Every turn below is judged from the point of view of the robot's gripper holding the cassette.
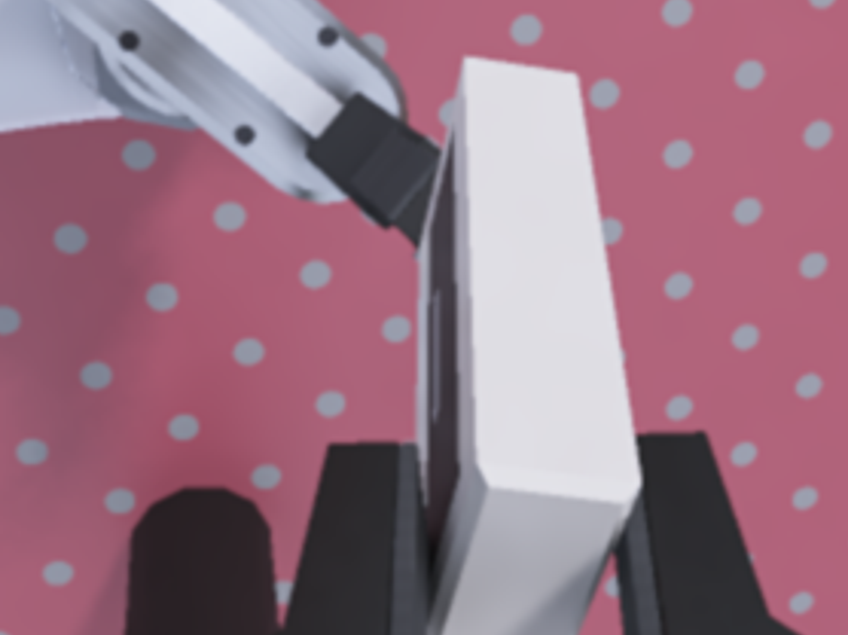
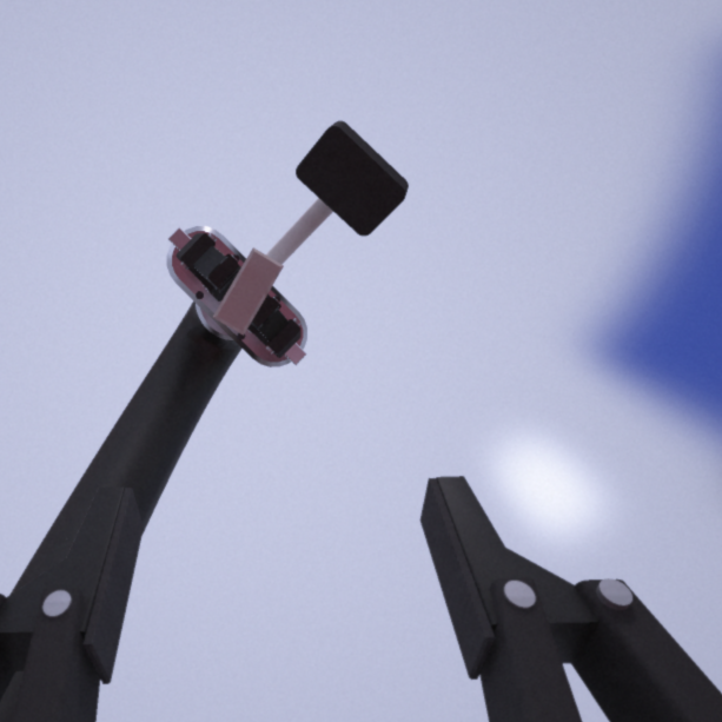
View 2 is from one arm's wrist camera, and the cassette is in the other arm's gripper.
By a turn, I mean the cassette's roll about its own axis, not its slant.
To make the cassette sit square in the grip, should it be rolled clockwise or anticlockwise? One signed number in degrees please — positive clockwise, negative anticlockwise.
-14
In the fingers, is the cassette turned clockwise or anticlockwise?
Clockwise
